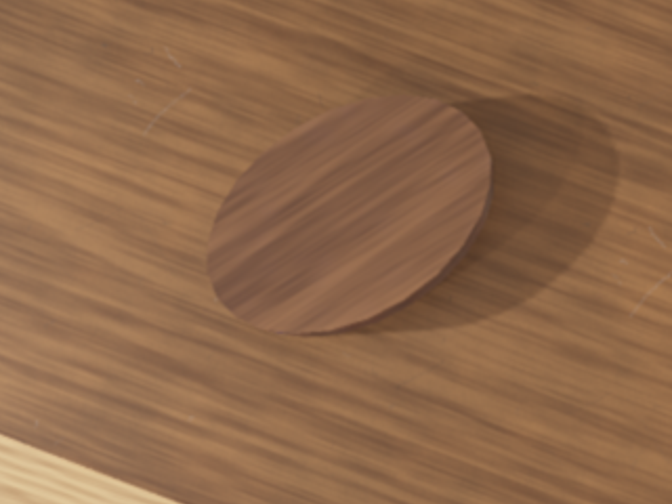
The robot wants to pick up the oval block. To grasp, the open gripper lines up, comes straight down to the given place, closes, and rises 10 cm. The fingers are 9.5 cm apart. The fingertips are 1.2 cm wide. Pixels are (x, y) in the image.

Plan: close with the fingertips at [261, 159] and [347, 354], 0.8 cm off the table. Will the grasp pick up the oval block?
Yes
